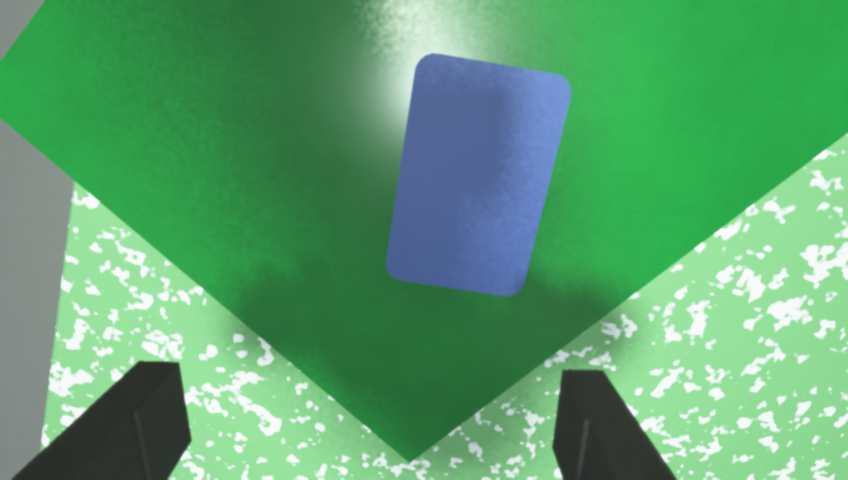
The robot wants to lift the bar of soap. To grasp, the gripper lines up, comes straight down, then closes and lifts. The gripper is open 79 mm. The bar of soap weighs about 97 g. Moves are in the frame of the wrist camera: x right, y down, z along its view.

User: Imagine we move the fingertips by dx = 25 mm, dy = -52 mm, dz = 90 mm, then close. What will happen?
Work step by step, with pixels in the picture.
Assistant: Open fingertips: [357, 195] and [558, 200]
Their height above the table: 18 mm
Way in: clear.
The fingers overlap it by 8 mm from their tips.
Width at the pads: 59 mm
Once gripped, the pads press on it about 10° from head-on.
Weight: about 97 g
Center of mass: [470, 177], 7 mm horizontally from the middle of where it's gripped
The pads can hold that.
Answer: It's held firmly, and lifts cleanly.
